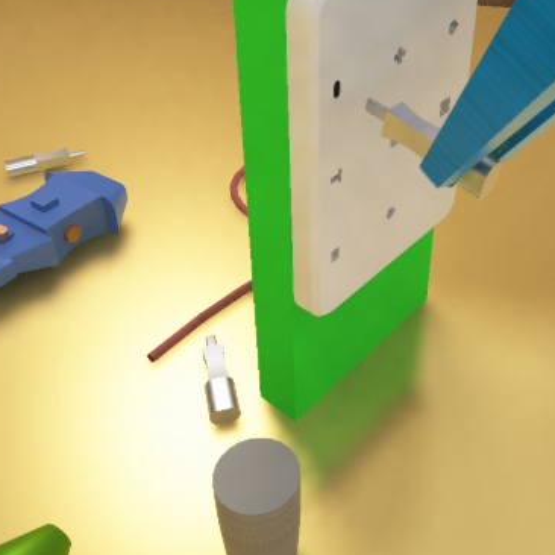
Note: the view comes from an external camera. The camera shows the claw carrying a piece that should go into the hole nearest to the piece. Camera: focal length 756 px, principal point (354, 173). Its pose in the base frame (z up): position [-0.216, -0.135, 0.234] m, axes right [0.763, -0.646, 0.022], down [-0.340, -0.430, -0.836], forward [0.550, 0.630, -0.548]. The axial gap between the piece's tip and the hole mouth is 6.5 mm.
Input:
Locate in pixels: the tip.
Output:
(367, 103)

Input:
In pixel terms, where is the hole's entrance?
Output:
(337, 89)

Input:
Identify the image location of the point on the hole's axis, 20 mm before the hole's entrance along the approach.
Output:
(398, 113)

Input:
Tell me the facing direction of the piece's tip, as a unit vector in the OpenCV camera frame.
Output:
[-0.75, -0.51, 0.42]

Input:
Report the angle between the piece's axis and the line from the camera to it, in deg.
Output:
63°

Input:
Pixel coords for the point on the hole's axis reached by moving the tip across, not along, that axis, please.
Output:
(356, 96)

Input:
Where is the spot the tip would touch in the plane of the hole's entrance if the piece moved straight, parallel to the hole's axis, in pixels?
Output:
(348, 96)

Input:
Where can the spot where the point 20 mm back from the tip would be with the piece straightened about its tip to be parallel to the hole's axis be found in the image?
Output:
(430, 128)

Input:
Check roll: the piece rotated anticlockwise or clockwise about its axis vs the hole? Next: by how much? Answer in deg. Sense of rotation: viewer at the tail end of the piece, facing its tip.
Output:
Hard to tell from this view: somewhere between 31° clockwise and 9° anticlockwise. A closer look or another angle would help.

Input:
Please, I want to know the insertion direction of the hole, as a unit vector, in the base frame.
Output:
[-0.19, 0.98, 0.00]

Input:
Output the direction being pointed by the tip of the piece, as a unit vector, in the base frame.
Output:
[-0.17, 0.97, 0.18]

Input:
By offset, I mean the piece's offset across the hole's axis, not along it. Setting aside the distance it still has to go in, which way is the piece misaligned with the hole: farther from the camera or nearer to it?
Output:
Farther

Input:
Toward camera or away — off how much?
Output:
6.5 mm away from the camera.

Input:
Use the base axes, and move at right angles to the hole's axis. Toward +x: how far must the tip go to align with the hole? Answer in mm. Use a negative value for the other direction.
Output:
-5.0

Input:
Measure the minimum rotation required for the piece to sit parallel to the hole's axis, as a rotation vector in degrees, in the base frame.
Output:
[-10, -2, 1]

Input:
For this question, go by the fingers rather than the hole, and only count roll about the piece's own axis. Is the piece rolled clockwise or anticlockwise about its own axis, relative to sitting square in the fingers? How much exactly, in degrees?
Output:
Hard to tell from this view: somewhere between 5° anticlockwise and 45° anticlockwise. A closer look or another angle would help.

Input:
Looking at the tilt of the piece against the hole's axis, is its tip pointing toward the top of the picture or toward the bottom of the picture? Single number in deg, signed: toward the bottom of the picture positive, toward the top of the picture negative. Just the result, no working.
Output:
-9

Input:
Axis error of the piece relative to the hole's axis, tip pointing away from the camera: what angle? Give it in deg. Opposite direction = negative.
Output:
-5

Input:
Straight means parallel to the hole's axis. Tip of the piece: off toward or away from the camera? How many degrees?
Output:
Toward, 5°
